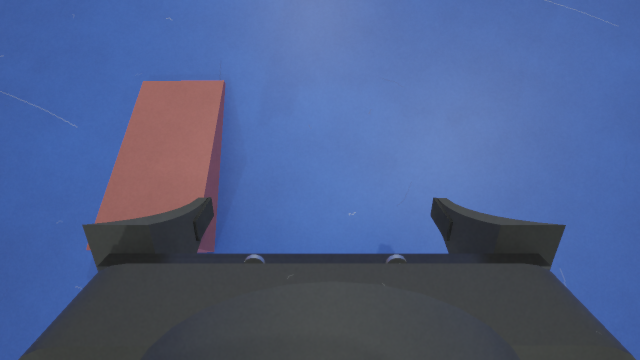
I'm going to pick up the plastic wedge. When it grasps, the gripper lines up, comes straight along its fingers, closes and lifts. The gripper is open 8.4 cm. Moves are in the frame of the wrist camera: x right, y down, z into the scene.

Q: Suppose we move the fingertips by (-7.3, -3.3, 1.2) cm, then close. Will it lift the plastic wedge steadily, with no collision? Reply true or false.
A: false
